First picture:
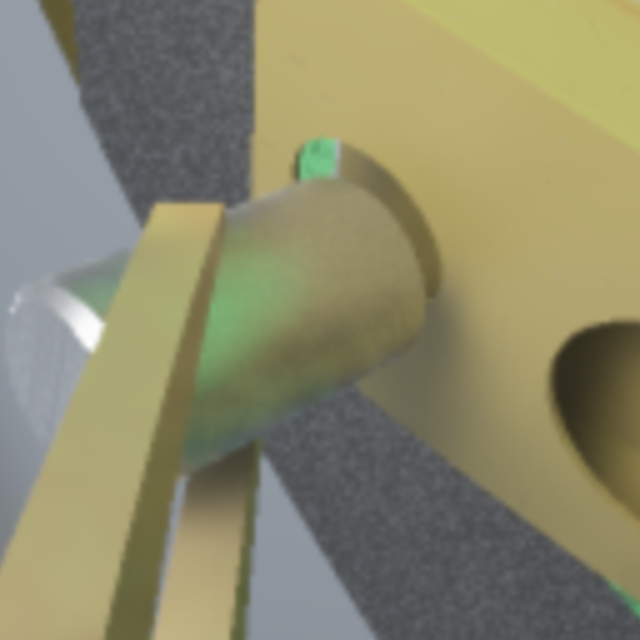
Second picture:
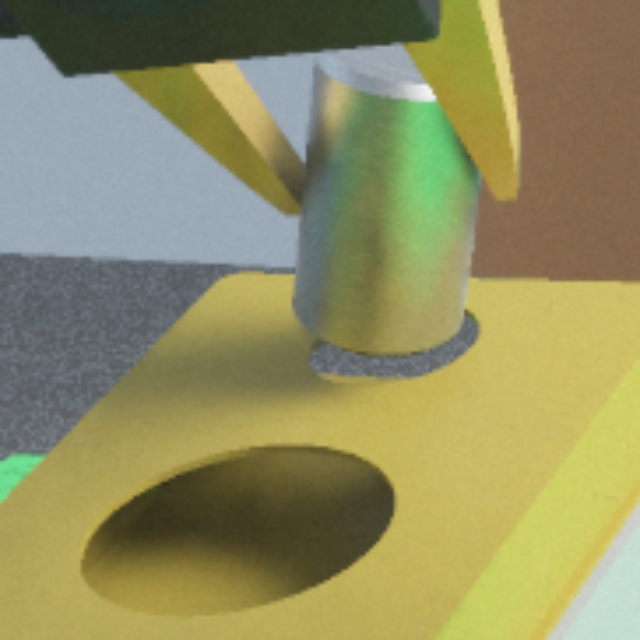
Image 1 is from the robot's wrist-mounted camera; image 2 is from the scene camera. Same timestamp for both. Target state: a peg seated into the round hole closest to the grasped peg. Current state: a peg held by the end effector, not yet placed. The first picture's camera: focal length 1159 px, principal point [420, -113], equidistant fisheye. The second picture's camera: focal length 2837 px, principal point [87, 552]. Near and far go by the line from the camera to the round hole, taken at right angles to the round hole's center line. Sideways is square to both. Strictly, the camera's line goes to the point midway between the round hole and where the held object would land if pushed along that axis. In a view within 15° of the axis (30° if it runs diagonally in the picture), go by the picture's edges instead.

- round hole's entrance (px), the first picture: [364, 223]
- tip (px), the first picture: [354, 267]
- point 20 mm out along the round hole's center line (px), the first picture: [273, 293]
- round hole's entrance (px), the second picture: [393, 342]
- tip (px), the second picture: [376, 318]
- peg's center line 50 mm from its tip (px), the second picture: [404, 68]
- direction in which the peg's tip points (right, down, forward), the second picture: [-0.04, 0.81, 0.58]
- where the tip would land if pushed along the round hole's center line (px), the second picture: [384, 356]
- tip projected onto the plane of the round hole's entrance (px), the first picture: [388, 240]

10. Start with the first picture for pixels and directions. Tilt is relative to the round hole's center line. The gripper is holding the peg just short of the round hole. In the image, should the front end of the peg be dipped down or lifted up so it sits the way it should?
up

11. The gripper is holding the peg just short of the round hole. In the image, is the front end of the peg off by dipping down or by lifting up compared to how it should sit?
down

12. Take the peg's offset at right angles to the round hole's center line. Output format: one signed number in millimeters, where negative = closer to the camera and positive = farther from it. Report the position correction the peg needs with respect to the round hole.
3

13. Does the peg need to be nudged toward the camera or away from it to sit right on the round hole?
Away from it

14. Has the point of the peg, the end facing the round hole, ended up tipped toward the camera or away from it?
Away from it
